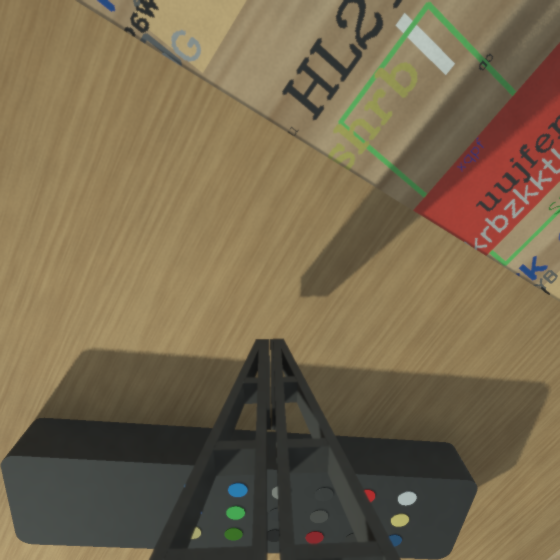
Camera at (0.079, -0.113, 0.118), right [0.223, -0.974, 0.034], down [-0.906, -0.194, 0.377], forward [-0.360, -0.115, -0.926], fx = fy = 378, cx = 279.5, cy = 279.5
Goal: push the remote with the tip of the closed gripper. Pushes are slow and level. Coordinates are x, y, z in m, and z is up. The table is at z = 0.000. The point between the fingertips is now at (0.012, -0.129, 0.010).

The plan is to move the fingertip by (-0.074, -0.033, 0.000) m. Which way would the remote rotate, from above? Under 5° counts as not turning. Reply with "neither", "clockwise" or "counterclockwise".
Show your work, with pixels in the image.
The push goes from (269, 347) to (309, 511).
In the image, it goes mostly down.
The center of mass is at (247, 491).
The push's line passes right of the center of mass.
Pushing down, right of the center of mass, turns it clockwise.
Answer: clockwise

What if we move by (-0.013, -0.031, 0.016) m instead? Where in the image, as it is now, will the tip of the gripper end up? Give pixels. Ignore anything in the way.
(359, 426)

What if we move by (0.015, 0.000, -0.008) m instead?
(278, 299)

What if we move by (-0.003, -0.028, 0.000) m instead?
(349, 368)
